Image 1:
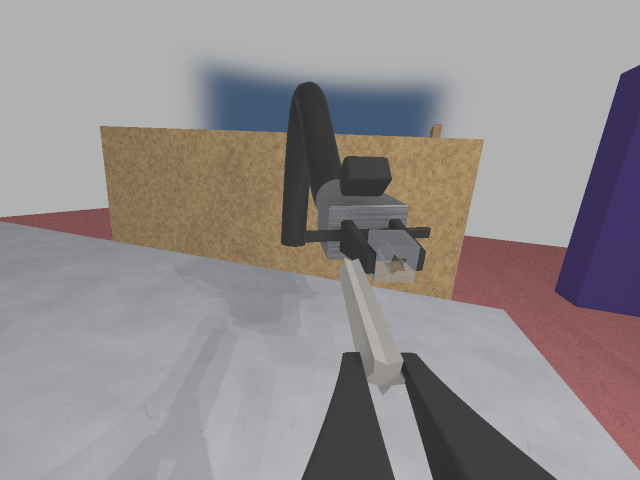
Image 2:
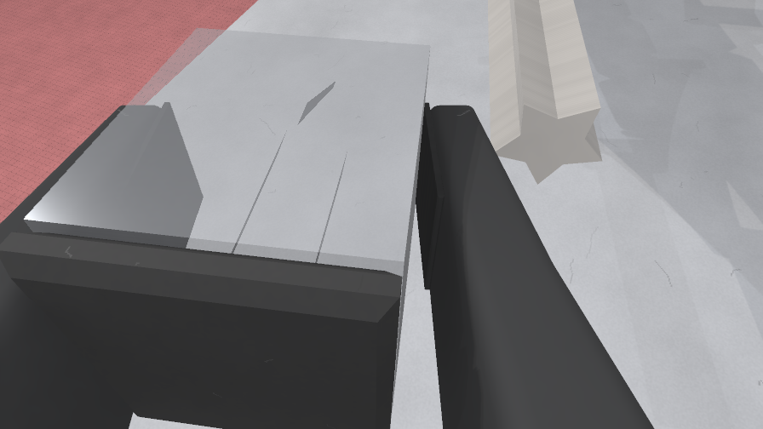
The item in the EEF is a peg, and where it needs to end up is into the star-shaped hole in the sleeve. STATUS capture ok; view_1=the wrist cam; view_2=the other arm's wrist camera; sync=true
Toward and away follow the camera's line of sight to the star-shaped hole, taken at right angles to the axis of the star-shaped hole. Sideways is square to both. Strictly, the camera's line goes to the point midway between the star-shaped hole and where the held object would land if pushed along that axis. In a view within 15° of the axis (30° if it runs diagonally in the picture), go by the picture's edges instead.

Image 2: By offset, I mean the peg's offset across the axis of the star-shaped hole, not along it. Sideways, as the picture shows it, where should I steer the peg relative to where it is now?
Further left
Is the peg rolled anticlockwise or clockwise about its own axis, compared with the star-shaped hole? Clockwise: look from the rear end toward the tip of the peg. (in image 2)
Anticlockwise
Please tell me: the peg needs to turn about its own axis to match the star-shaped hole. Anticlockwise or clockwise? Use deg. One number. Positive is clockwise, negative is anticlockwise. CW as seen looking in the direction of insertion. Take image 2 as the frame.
+15
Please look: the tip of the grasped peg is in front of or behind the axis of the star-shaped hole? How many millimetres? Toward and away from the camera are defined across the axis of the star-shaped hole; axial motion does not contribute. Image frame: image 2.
2.1 mm behind
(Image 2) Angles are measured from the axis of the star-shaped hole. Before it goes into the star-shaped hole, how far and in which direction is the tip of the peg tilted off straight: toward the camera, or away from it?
5° away from the camera
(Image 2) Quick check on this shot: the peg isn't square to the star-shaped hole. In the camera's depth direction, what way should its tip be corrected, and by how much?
Toward the camera, 5°
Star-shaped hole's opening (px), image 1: (396, 264)
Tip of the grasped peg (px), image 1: (350, 267)
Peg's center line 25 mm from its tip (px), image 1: (355, 283)
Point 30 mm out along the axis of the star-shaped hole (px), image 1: (410, 287)
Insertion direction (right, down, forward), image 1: [-0.02, -0.37, 0.93]
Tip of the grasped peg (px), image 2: (549, 144)
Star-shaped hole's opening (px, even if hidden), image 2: (320, 131)
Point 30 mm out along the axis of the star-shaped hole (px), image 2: (354, 38)
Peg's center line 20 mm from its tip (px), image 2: (539, 67)
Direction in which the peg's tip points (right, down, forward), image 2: [-0.13, 0.77, -0.63]
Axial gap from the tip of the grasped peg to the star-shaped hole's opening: 3.2 mm
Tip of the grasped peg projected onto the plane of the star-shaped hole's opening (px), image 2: (552, 158)
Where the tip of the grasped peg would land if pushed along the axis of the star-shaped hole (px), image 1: (349, 265)
